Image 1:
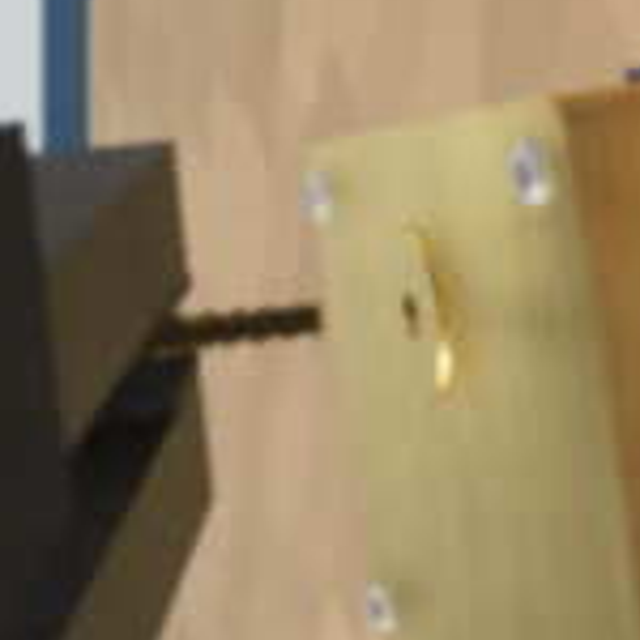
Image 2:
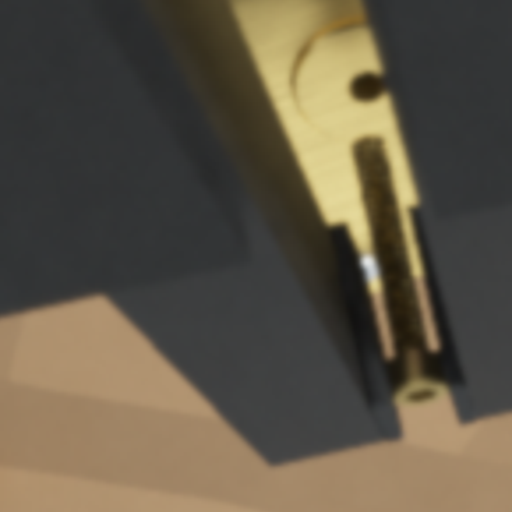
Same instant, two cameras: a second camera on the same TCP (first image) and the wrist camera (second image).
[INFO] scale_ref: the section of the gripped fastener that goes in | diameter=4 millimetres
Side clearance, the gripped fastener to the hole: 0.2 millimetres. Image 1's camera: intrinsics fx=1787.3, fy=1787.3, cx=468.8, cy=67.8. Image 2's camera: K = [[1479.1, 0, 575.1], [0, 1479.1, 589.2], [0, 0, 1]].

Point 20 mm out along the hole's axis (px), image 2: (396, 223)
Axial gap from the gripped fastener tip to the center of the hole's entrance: 8.2 mm
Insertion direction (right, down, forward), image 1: [0.92, -0.13, 0.36]
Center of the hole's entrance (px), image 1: (411, 314)
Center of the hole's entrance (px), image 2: (367, 87)
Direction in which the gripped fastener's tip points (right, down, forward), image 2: [-0.22, -0.95, 0.22]
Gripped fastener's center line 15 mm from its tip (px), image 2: (395, 274)
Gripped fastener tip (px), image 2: (368, 143)
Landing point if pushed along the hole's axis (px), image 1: (410, 302)

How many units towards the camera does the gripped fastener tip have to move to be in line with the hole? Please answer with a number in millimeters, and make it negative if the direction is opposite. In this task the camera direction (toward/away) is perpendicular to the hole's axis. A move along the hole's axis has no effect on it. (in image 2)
0.1

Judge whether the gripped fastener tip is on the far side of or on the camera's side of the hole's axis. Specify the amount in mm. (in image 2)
0.1 mm to the far side
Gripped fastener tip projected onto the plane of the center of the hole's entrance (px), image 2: (357, 89)
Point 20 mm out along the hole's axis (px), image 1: (197, 355)

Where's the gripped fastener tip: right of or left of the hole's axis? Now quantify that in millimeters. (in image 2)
1.1 mm left

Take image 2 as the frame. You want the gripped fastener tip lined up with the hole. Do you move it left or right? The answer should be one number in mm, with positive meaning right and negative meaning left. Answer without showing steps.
1.1
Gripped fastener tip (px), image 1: (324, 318)

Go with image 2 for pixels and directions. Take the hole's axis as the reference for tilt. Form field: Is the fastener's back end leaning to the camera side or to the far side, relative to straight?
The back end leans 17° to the far side.

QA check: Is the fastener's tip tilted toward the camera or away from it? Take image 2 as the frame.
The tip is tilted 17° toward the camera.
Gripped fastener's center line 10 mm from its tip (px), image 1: (212, 330)
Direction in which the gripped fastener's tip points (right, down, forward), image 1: [0.99, -0.09, 0.09]

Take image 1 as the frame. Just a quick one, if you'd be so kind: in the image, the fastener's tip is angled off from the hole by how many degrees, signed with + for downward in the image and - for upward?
+5°

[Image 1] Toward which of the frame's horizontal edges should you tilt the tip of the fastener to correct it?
Toward the top edge
